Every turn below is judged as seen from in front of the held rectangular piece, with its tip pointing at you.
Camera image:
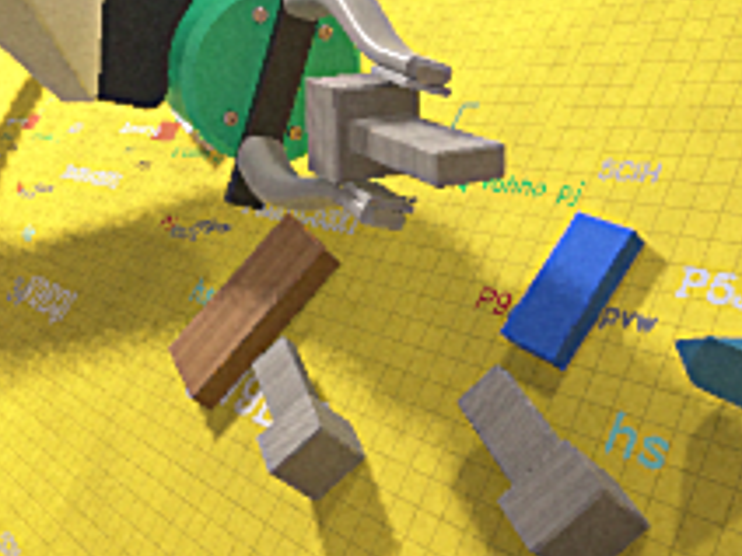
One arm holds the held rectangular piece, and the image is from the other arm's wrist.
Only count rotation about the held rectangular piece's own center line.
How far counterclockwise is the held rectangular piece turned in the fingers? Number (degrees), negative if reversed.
18
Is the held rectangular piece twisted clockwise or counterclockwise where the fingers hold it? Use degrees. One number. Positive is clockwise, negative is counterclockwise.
-18
